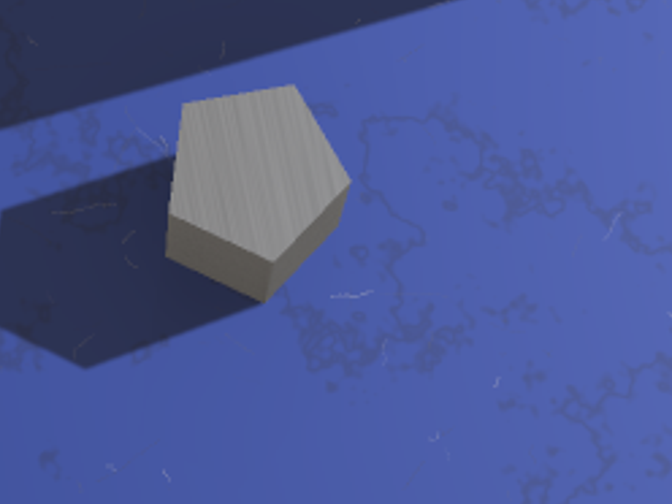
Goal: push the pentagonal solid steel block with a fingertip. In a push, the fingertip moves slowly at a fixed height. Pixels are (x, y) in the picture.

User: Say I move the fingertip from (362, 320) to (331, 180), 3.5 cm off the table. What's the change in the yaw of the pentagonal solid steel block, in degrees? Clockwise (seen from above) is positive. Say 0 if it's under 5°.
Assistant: -29
